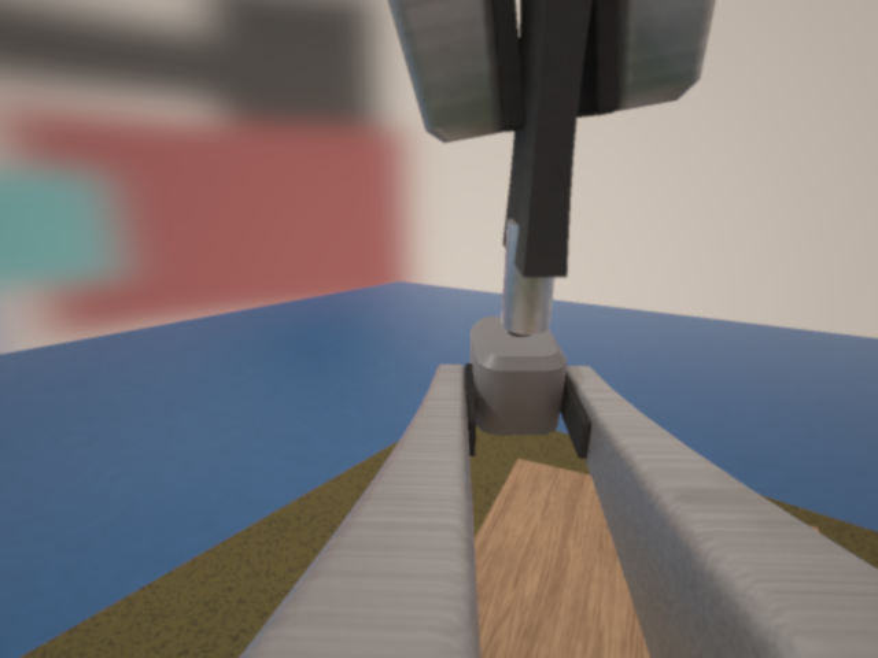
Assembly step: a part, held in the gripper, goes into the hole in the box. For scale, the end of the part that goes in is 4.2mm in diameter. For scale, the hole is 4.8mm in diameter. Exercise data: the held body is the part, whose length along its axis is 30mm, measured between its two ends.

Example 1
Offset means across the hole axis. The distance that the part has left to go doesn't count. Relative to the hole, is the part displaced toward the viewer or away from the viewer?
Toward the viewer

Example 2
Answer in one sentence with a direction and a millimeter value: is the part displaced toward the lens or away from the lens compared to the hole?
It is displaced 44.5 mm toward the lens.

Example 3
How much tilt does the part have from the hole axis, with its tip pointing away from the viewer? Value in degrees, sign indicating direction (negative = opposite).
0

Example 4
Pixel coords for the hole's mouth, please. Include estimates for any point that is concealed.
[519, 332]

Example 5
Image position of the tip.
[525, 325]

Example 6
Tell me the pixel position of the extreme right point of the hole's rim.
[532, 333]

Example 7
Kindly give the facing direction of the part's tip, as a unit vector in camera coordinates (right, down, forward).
[0.00, 0.91, 0.41]

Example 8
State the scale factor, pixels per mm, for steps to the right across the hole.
5.1

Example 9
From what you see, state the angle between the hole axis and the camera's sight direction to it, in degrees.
65

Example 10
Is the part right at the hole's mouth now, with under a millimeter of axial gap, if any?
No

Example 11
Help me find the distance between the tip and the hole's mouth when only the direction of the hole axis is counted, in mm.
21.1

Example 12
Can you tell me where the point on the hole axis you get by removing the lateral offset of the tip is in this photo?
[528, 226]

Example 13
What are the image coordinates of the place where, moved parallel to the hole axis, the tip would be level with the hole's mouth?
[510, 503]
